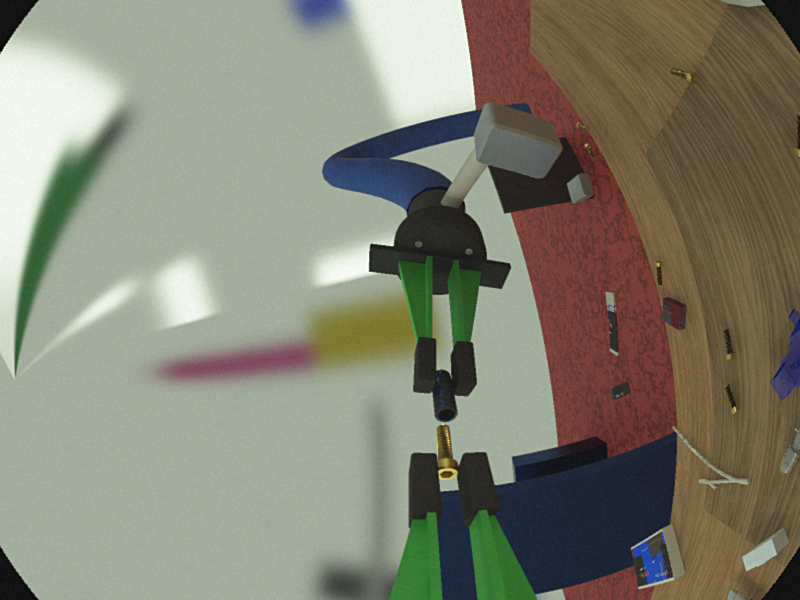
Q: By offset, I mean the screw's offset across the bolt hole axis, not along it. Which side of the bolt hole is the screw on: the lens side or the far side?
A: the far side

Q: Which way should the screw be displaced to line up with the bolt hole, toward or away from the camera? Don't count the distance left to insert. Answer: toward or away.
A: toward

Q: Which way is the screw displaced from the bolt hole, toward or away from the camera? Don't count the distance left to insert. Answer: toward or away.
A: away

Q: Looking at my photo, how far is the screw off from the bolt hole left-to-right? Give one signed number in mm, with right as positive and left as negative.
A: -2 mm

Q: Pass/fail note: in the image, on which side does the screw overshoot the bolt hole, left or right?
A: Left

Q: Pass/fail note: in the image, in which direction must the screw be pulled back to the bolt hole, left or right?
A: Right
